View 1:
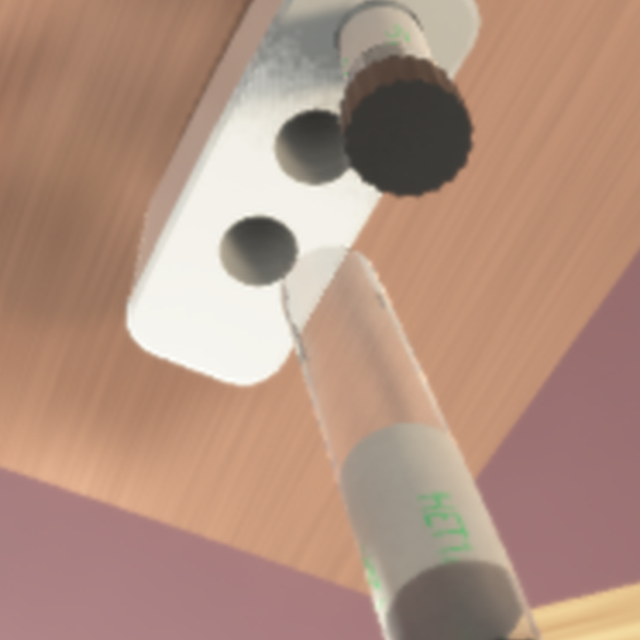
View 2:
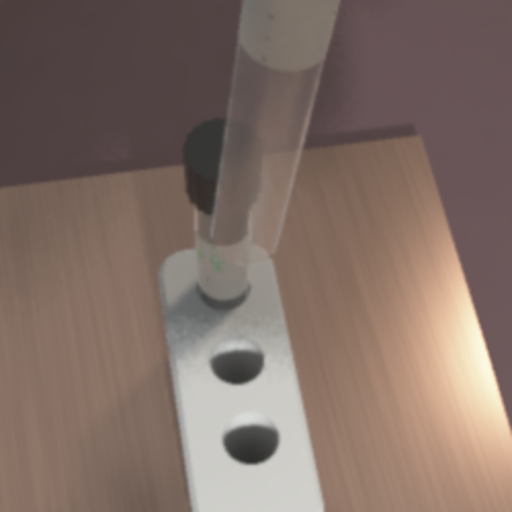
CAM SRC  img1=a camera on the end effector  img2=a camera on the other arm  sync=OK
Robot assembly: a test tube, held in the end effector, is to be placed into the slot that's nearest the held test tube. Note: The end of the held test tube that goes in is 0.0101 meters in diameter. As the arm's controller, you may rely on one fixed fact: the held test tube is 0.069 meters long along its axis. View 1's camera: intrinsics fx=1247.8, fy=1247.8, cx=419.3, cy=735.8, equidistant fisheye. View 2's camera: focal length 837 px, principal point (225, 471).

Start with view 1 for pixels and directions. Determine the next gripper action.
Tilt the test tube's rear end 7.4° left, pivoting on its tip. Move the test tube 1.2 mm towards the camera. Then guide it straight in.
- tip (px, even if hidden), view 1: (327, 285)
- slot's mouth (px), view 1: (316, 147)
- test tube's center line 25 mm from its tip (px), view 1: (377, 415)
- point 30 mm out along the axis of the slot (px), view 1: (324, 240)
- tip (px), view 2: (243, 241)
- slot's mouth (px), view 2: (236, 360)
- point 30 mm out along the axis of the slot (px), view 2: (238, 269)
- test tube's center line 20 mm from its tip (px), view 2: (264, 136)
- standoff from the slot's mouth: 38.7 mm
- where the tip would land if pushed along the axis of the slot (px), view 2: (240, 364)
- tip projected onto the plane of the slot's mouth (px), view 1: (315, 156)
